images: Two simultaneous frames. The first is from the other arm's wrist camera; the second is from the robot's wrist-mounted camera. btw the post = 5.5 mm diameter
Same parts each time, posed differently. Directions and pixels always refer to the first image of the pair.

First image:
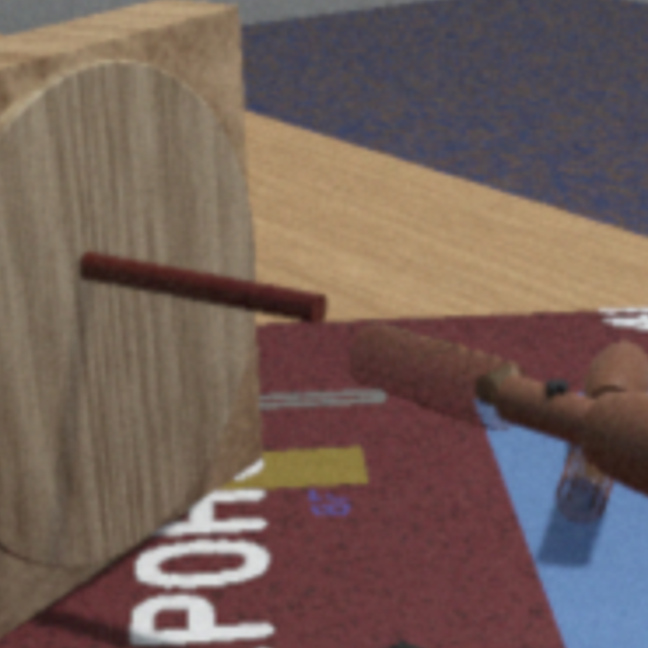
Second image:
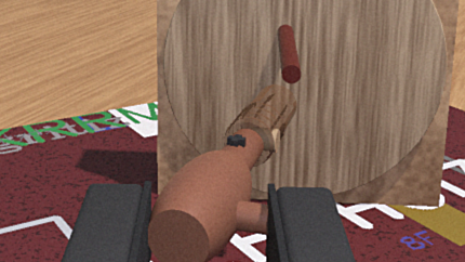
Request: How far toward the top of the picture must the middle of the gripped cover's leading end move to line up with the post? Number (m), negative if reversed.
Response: 0.0059
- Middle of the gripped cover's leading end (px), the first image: [369, 353]

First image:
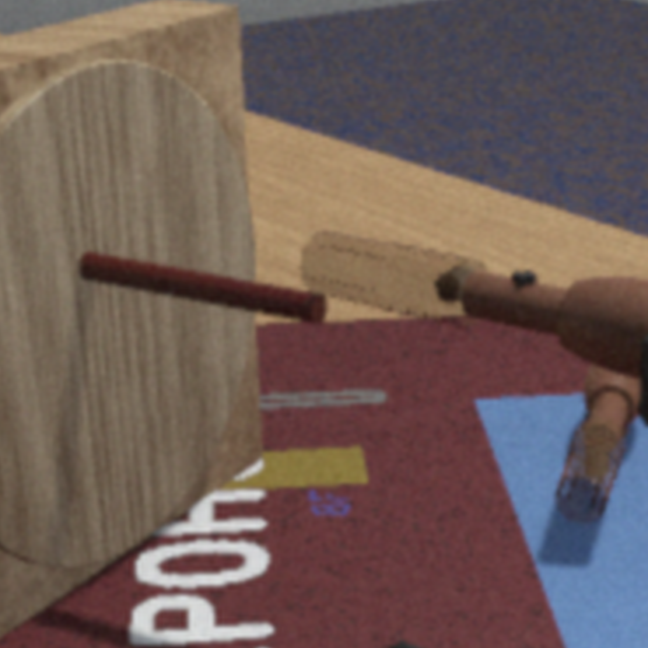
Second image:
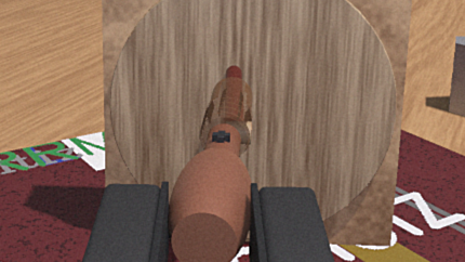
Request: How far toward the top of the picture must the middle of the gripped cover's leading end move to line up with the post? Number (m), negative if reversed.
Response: -0.0080
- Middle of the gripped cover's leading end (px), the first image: [318, 261]

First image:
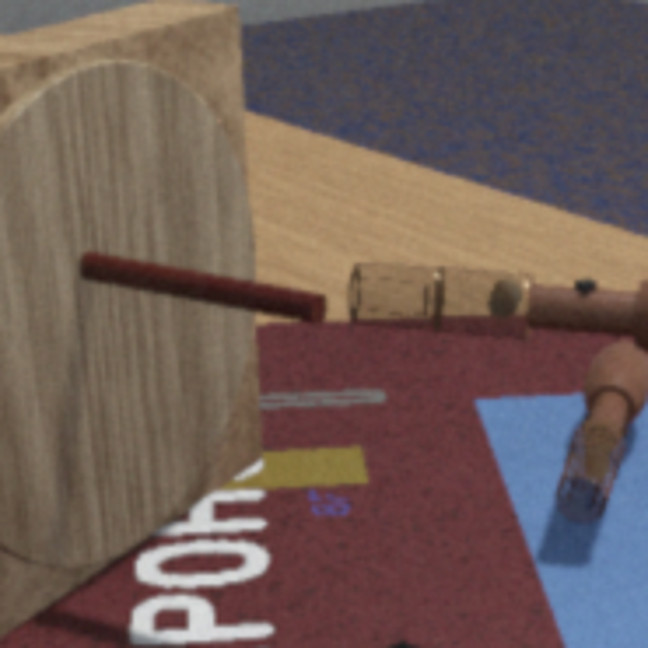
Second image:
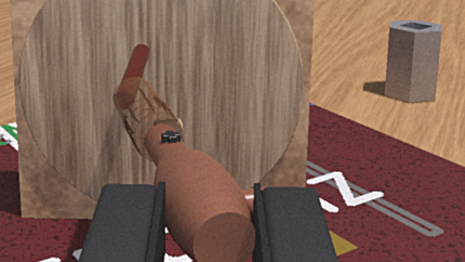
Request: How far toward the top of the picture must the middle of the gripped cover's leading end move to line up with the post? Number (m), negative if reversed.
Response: -0.0038
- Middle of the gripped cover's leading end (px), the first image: [354, 293]

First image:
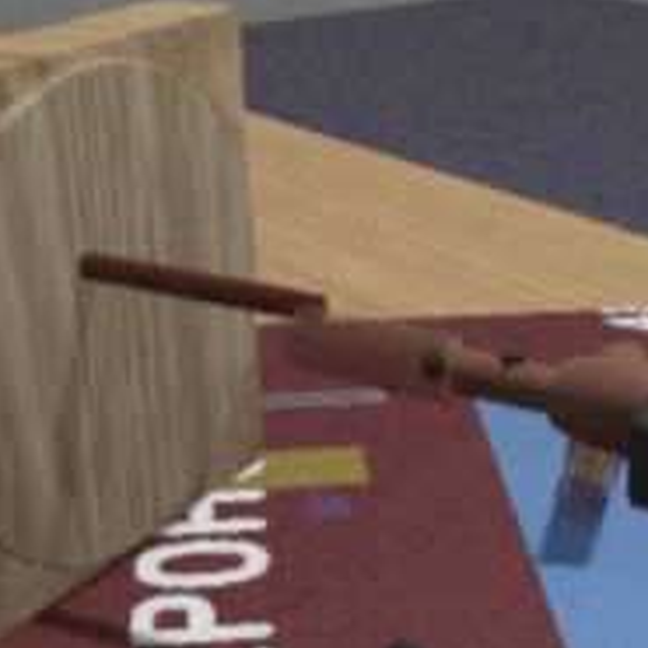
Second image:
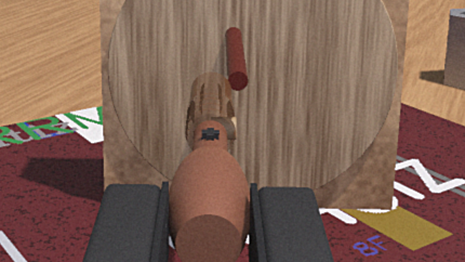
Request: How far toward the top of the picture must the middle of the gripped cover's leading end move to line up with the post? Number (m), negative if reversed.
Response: 0.0054
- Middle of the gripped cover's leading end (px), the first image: [299, 337]

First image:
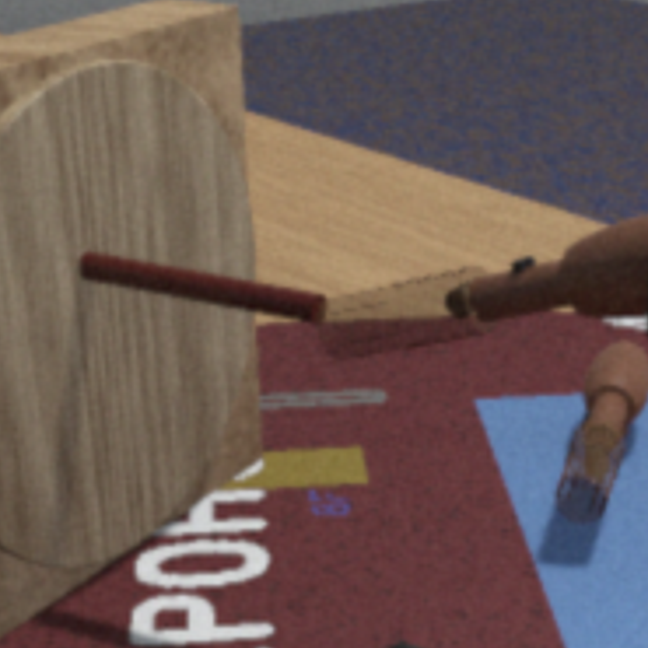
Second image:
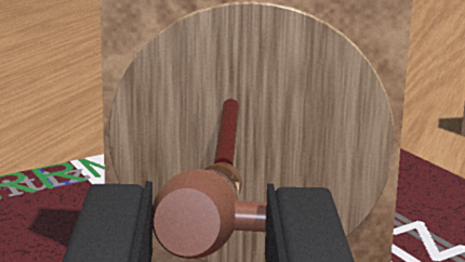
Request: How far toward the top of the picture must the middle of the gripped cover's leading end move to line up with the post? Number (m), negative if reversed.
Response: 0.0029
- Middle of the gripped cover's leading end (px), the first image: [335, 329]

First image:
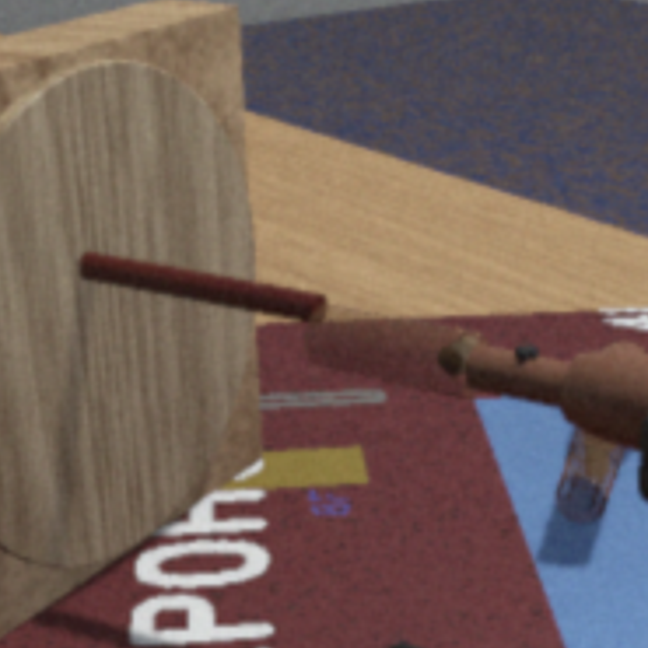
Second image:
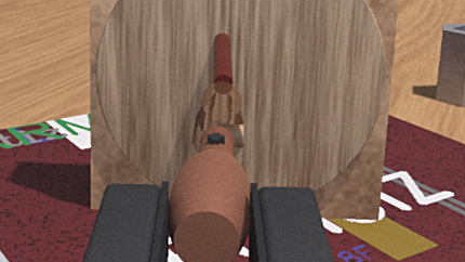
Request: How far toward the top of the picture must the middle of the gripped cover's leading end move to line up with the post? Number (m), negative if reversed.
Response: 0.0042
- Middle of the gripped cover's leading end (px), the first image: [321, 334]
